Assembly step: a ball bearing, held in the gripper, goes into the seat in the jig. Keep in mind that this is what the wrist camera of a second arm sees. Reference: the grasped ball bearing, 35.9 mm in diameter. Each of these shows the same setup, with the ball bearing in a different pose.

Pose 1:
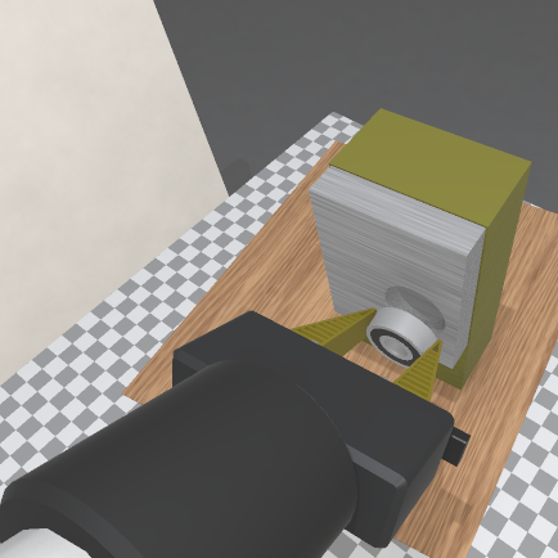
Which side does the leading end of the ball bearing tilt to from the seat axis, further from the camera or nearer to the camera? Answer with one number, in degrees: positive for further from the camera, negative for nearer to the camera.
-2.0
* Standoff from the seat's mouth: 0.0136 m

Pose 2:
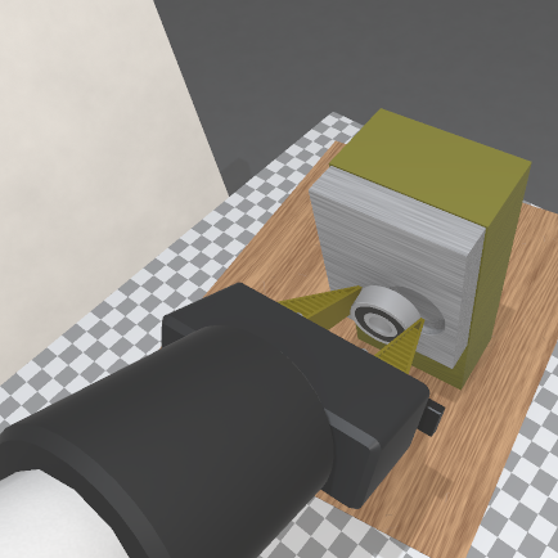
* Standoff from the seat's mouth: 0.0049 m

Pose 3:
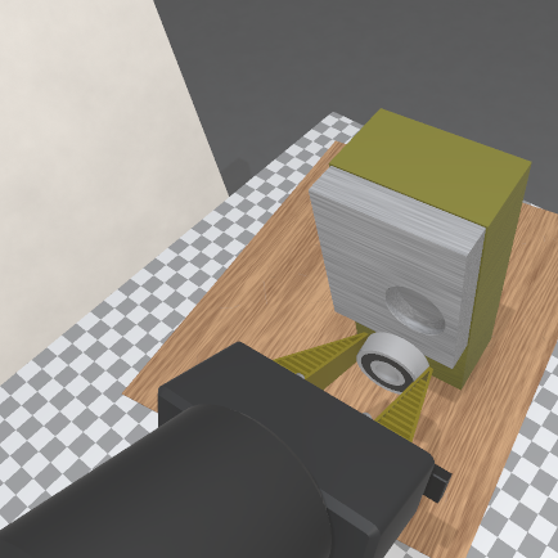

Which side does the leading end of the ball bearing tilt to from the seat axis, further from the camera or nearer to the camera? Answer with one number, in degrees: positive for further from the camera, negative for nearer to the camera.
4.1
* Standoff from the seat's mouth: 0.0253 m

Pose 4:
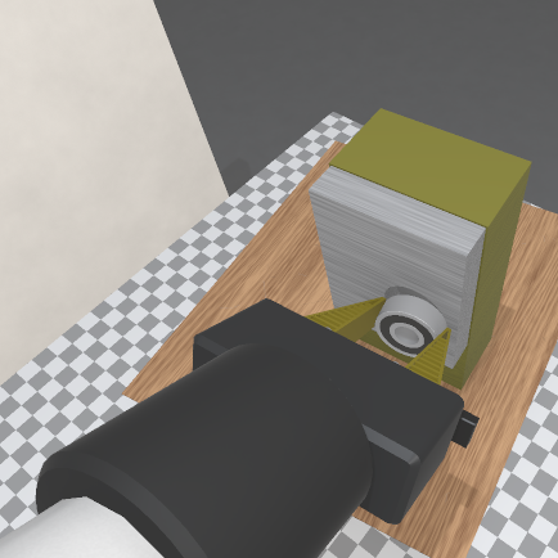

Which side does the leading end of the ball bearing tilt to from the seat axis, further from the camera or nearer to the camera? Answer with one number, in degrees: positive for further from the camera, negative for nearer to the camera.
7.8
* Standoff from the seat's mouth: 0.0032 m
